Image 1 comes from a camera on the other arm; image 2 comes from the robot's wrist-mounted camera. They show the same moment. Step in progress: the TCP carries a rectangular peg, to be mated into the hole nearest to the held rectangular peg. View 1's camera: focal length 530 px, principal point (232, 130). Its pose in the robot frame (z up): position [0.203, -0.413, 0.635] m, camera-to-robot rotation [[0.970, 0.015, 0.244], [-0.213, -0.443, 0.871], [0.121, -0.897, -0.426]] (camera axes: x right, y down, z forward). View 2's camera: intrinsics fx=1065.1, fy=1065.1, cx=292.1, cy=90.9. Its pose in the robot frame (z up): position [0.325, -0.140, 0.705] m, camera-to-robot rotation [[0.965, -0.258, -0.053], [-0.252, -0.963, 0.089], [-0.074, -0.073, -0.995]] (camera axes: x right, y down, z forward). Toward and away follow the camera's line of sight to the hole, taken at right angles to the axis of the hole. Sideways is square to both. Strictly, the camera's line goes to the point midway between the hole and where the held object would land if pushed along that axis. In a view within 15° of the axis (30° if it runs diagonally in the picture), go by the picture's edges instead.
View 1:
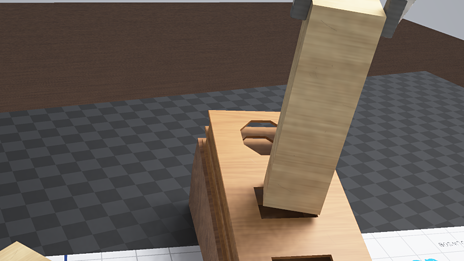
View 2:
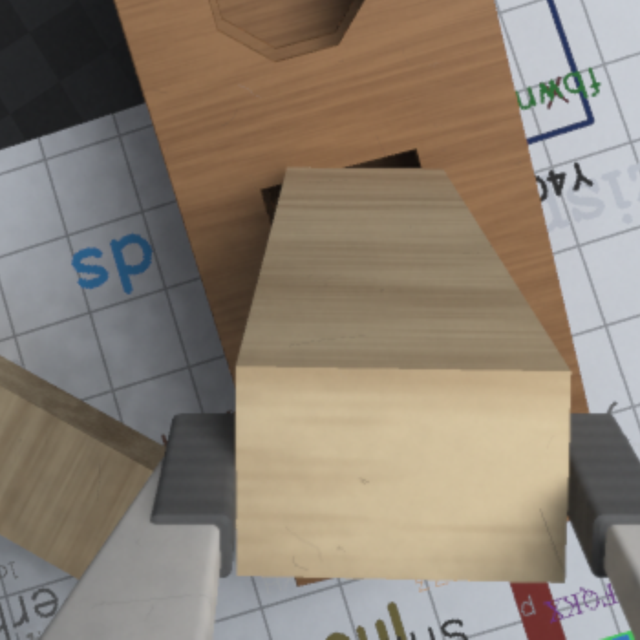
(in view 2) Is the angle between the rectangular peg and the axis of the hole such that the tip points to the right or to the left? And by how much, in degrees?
1° right

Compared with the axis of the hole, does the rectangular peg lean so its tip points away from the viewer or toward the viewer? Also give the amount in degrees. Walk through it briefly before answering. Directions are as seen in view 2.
If it were straight, the rectangular peg would be seen about 20° from end-on
It's seen about 12° from end-on
Its back end leans 20 - 12 = 8° toward the viewer, so its tip points away from the viewer
So: 8° away

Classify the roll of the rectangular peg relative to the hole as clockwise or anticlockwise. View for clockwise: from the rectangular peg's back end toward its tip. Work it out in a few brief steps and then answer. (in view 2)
Across its tip, its midline runs from (287, 218) to (442, 219)
Matched to the hole, that would run from (289, 238) to (439, 199)
So it's rolled about 15° clockwise
So: Clockwise

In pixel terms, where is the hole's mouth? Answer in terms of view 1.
(285, 201)

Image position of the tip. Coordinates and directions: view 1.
(291, 197)

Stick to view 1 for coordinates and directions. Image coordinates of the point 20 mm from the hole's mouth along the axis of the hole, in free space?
(293, 181)

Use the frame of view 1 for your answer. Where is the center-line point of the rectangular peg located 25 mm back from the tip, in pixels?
(299, 166)

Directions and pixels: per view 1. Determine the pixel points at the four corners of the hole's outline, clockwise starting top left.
(253, 186), (307, 186), (318, 217), (261, 218)

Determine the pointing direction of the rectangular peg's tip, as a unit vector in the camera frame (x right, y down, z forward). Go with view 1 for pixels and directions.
[-0.15, 0.81, 0.57]

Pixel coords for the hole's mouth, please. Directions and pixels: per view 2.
(351, 219)

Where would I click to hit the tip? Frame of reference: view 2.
(364, 218)

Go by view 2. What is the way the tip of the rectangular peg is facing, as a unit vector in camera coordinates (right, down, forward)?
[0.04, -0.09, 1.00]

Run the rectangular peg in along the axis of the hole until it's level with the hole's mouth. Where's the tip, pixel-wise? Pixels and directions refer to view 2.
(363, 213)

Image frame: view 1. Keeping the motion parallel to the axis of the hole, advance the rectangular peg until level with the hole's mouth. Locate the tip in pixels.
(289, 201)
